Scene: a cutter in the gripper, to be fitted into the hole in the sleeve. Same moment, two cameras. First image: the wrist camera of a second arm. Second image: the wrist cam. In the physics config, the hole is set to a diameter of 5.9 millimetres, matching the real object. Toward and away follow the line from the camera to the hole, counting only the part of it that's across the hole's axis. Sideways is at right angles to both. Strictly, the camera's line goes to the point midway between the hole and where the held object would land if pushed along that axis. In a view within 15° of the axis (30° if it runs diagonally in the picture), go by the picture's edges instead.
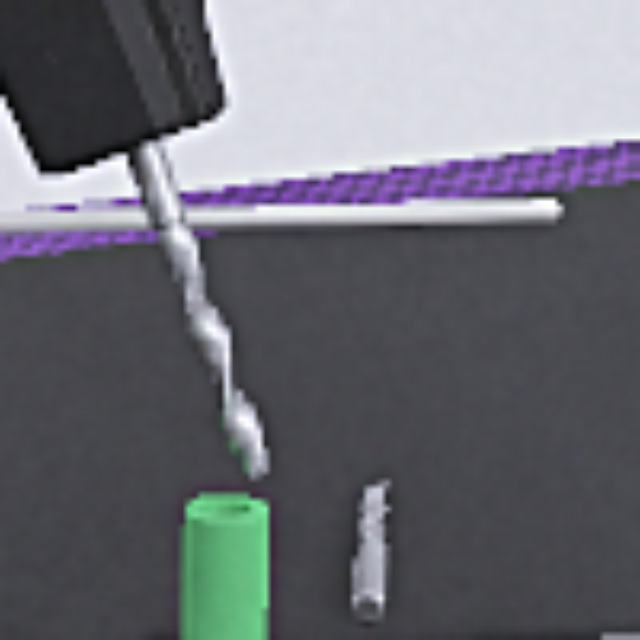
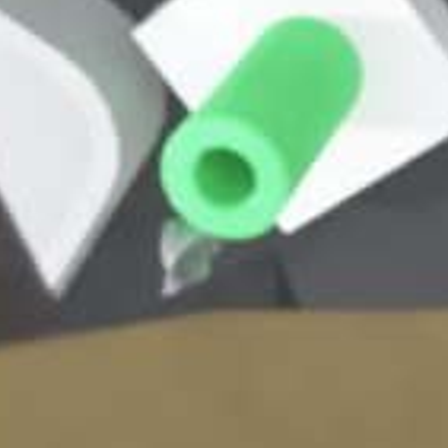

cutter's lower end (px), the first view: (256, 473)
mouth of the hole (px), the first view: (227, 506)
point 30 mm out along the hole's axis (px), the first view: (232, 281)
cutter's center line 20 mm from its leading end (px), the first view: (206, 329)
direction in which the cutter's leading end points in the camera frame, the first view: [0.34, 0.90, 0.27]
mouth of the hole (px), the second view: (224, 179)
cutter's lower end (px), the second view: (191, 237)
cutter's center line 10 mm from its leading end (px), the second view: (194, 275)
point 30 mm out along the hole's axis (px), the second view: (96, 348)
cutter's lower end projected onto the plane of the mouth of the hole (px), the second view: (207, 215)
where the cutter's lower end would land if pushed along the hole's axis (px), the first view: (256, 504)

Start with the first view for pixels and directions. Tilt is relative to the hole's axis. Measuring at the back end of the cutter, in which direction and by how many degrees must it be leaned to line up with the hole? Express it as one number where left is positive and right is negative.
-20.9°

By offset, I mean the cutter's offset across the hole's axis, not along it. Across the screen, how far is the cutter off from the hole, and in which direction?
3.8 mm to the right

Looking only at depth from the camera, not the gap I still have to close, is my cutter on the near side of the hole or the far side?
It's on the far side.

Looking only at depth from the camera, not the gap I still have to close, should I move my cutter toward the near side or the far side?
Toward the near side.

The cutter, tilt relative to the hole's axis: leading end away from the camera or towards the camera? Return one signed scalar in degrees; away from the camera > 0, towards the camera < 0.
-9.3

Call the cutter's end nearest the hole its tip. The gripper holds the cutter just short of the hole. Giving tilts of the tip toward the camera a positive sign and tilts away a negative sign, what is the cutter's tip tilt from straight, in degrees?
+9.3°
